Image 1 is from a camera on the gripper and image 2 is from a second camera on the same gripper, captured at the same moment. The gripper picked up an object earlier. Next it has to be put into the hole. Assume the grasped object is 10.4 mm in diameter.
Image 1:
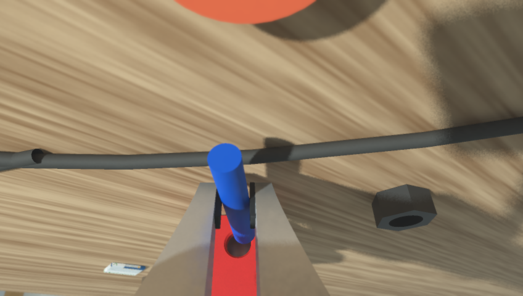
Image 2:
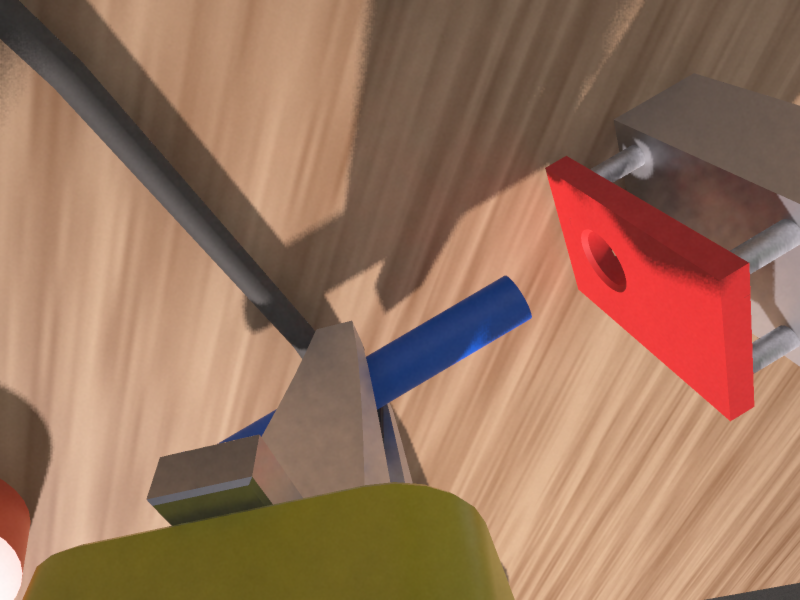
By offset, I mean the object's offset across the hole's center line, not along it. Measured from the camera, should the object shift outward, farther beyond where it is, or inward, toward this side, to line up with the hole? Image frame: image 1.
Outward
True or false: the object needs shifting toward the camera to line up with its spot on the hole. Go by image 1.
False
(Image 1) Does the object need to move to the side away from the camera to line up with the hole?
Yes
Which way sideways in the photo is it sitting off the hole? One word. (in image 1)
right
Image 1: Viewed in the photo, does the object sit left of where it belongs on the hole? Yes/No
No
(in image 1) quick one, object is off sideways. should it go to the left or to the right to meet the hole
to the left
